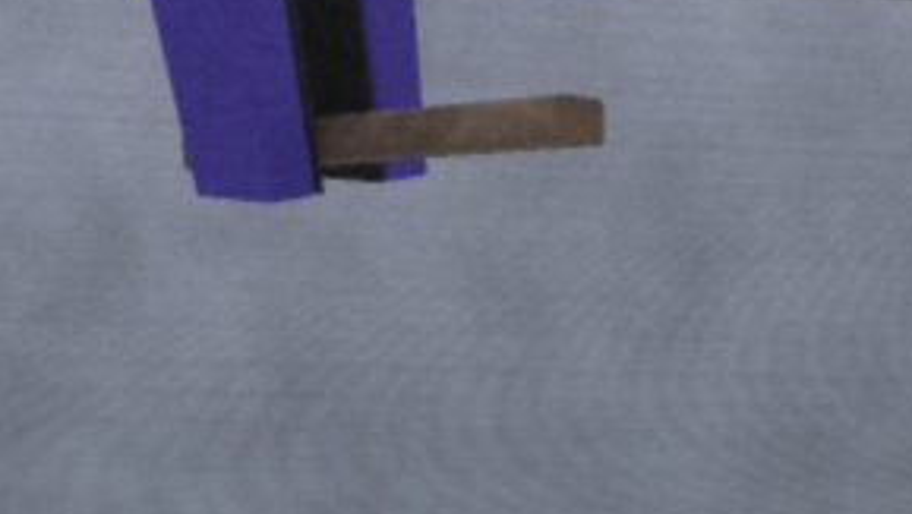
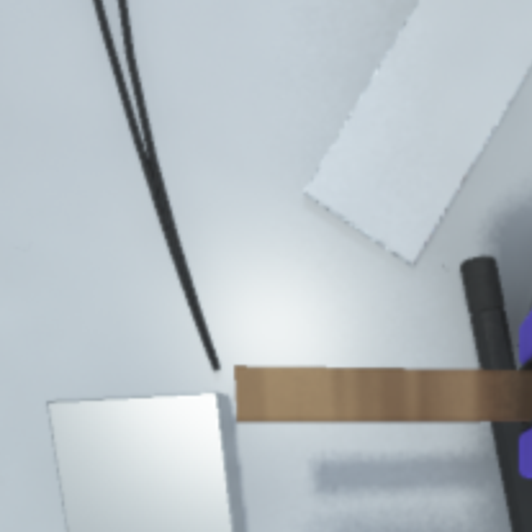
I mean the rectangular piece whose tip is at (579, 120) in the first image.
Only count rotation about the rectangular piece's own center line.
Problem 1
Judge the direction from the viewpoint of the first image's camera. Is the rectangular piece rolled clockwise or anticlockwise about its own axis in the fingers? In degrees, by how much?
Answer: Clockwise, 11°
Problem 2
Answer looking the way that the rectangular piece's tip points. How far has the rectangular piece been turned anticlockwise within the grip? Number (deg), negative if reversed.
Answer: 11
